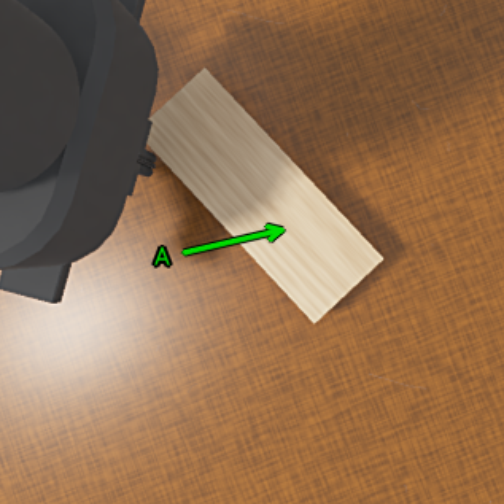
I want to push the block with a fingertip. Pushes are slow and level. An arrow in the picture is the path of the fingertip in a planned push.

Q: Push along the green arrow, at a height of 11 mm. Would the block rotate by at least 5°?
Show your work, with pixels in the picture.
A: The push goes from [184, 252] to [281, 230].
In the picture, it goes mostly right.
The center of mass is at [263, 197].
The push's line passes below the center of mass.
Pushing right, below the center of mass, turns it counterclockwise.
Answer: Yes
